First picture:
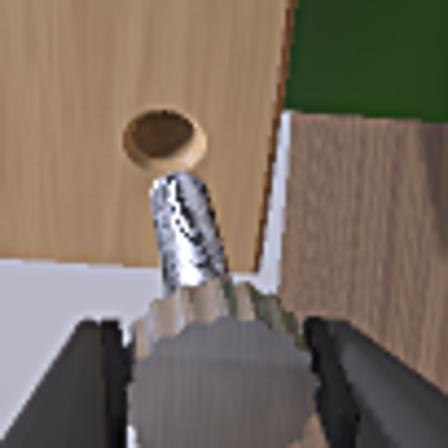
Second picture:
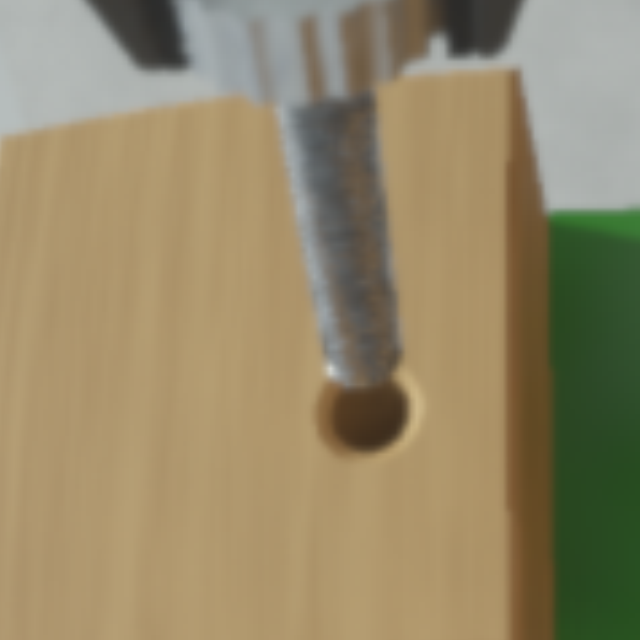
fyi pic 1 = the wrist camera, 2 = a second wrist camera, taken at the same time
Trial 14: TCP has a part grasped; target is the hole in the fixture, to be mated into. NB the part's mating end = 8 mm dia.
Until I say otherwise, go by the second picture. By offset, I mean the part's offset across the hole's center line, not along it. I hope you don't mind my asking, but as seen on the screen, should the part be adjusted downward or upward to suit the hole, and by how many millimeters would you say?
Downward, 1.7 mm

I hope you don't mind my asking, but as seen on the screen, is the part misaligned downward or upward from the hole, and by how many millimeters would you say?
Upward, 1.7 mm

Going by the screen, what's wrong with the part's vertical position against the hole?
It's high

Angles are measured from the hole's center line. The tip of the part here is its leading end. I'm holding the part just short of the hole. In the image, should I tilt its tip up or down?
Up

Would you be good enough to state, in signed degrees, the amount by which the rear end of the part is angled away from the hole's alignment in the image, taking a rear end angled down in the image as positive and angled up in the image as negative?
-19°

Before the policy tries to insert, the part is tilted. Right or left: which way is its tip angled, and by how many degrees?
Left, 6 degrees

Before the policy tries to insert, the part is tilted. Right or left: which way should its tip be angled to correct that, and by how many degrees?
Right, 6 degrees

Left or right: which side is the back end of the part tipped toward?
Right

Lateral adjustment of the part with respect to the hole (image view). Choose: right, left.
Left

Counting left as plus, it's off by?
-2.6 mm
